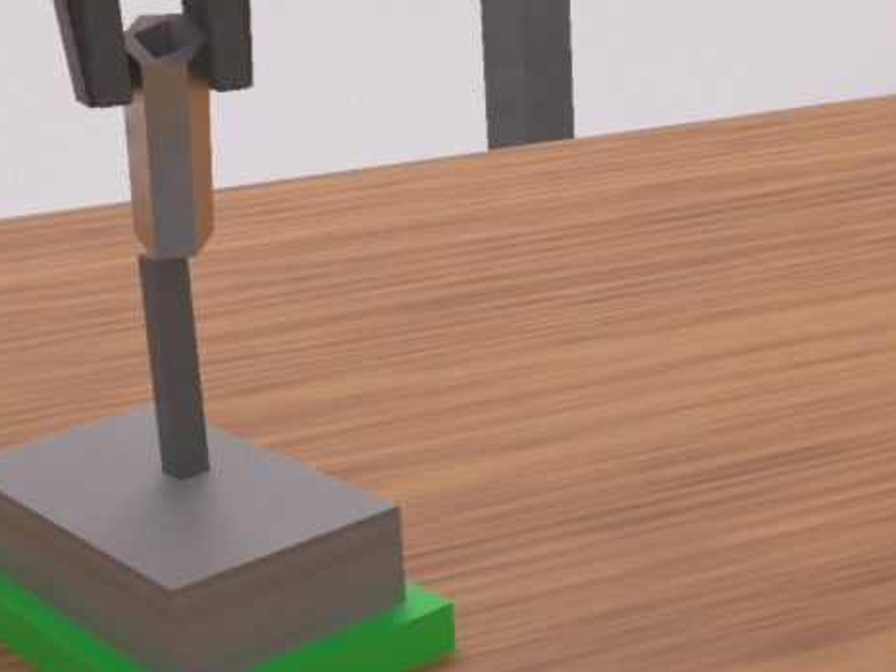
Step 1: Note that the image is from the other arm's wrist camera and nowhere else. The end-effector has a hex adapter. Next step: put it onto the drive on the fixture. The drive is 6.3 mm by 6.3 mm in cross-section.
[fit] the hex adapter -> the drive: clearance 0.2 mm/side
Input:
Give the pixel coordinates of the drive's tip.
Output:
x=162, y=253

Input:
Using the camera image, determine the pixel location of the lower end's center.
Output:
x=174, y=234

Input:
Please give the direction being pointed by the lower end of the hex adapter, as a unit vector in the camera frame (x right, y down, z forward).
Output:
[-0.04, 0.64, 0.77]

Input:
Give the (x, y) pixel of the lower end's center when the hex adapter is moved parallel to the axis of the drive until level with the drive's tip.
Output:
x=176, y=253

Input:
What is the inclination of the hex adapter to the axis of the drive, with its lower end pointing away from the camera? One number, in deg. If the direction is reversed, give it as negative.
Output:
33

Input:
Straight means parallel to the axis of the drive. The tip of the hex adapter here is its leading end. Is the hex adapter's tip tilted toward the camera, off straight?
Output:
No.

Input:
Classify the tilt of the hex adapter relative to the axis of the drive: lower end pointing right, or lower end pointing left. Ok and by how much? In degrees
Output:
left, 2 degrees

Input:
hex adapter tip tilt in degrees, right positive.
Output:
-2
